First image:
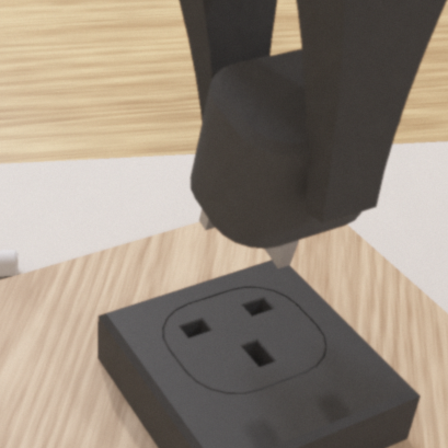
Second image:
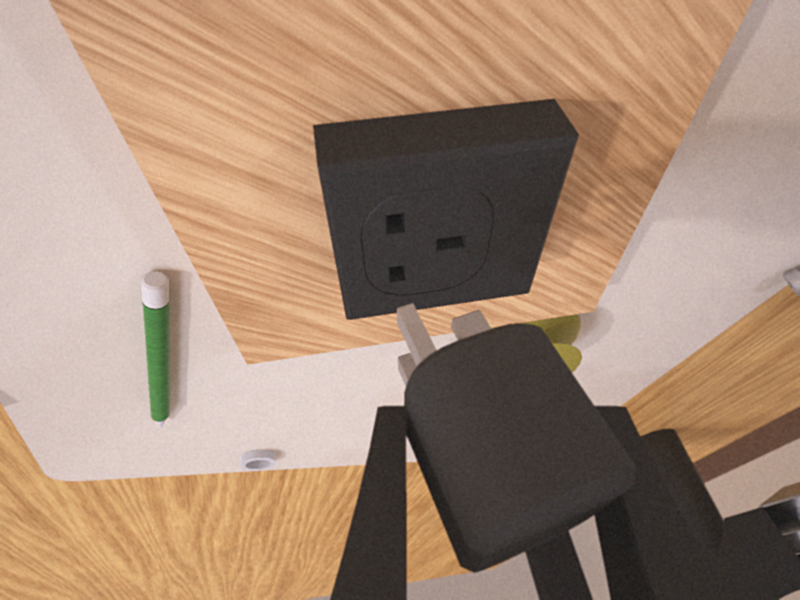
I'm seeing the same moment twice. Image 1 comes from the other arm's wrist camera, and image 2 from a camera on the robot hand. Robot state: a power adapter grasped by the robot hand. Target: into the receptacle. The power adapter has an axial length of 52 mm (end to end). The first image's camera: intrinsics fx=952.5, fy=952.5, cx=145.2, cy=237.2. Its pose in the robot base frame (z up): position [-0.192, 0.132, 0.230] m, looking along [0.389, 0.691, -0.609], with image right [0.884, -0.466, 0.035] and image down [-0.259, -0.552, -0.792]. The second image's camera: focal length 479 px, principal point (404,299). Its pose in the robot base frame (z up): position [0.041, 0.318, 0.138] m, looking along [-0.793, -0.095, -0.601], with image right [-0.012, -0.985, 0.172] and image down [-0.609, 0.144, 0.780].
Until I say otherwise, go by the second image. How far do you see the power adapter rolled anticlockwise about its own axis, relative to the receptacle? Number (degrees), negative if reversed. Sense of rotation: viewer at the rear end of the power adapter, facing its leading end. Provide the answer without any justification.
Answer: -1

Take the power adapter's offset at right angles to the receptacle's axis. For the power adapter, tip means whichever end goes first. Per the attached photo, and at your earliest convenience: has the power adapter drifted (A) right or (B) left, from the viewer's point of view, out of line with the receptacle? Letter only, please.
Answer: B

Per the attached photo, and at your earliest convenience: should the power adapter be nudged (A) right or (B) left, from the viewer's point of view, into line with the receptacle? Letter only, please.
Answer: A

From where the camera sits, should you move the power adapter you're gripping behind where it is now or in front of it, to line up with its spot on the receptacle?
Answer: Behind

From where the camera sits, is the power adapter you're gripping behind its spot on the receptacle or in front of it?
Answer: In front

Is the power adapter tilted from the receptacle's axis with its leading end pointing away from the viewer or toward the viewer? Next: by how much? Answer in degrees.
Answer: 3° toward

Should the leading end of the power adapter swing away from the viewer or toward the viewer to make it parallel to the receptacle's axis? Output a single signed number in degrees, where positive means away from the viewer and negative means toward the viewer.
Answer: 3

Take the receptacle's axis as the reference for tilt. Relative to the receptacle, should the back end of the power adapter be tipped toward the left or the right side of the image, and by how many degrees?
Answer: Toward the left side, 11 degrees

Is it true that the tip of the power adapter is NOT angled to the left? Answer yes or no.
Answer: no

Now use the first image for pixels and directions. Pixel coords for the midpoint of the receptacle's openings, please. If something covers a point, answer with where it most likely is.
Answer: (244,336)

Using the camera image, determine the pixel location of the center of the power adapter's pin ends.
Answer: (262,237)

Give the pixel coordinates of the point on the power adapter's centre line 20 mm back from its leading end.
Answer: (278,187)

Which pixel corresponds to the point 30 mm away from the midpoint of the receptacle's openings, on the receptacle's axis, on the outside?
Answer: (255,257)

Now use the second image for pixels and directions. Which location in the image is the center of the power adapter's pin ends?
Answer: (438,326)

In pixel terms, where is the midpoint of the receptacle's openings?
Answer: (427,247)

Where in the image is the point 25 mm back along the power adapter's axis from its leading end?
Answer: (483,410)

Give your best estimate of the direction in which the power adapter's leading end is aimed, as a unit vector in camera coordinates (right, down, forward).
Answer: [-0.37, -0.74, 0.56]

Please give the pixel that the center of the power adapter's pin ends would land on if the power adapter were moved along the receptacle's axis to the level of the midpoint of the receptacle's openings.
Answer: (415,237)

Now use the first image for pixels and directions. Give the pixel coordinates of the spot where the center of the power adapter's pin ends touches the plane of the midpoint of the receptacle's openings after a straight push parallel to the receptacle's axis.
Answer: (250,323)

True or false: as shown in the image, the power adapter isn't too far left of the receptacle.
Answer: True

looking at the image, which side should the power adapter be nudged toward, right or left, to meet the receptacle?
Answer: left
